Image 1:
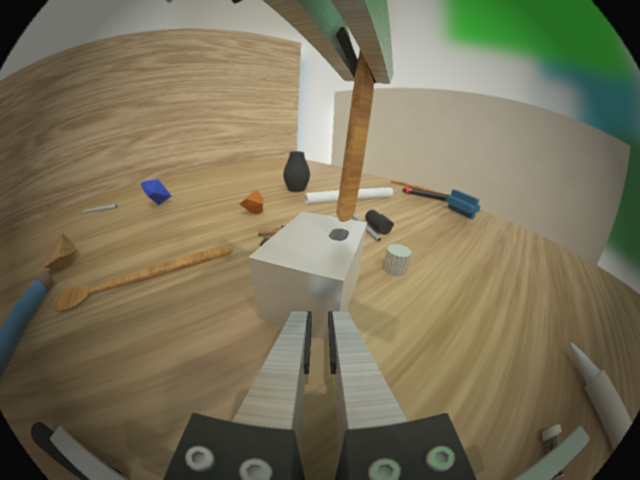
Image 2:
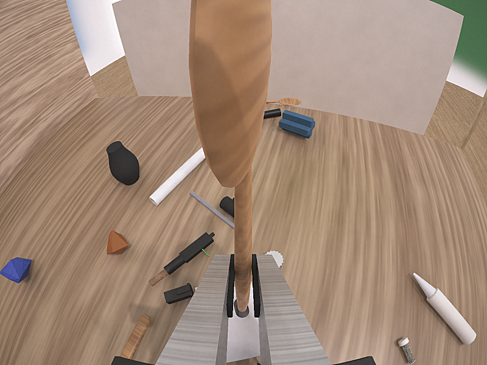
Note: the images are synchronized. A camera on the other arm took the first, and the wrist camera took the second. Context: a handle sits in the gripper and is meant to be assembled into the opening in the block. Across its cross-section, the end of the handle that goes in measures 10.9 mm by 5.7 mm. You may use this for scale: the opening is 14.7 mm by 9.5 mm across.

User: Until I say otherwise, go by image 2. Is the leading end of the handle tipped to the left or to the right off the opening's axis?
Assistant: left

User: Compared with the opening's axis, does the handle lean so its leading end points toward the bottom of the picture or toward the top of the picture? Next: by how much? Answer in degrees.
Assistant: down, 1.4 degrees

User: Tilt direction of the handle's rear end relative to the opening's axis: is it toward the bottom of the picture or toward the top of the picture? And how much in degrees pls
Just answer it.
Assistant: up, 1.4 degrees

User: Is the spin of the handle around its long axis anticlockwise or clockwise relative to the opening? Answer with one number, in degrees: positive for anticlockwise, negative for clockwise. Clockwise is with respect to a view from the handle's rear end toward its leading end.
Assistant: -30.4

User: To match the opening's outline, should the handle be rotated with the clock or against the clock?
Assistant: against

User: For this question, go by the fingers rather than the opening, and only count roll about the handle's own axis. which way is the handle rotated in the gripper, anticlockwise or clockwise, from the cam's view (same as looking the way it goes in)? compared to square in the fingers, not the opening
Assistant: clockwise

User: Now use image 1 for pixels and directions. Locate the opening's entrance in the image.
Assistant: x=339, y=234

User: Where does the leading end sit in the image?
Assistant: x=344, y=219

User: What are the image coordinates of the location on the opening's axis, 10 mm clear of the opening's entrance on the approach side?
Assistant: x=340, y=215

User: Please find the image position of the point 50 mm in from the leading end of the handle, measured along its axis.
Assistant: x=360, y=115

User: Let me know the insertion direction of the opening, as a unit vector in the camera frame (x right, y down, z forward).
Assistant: [-0.04, 0.88, 0.47]

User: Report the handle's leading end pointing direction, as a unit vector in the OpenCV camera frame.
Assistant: [-0.11, 0.87, 0.47]

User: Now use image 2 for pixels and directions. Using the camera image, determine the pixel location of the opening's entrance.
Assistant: x=241, y=307

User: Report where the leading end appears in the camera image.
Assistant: x=243, y=305

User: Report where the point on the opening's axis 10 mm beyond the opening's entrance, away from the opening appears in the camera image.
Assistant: x=240, y=305

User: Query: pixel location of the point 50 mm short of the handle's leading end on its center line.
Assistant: x=243, y=283

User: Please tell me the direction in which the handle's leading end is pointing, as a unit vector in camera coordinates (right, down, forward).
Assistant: [0.00, 0.68, 0.73]

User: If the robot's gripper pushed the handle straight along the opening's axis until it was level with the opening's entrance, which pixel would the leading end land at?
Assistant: x=244, y=307

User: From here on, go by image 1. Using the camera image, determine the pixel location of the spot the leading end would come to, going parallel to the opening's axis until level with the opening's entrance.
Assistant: x=342, y=234
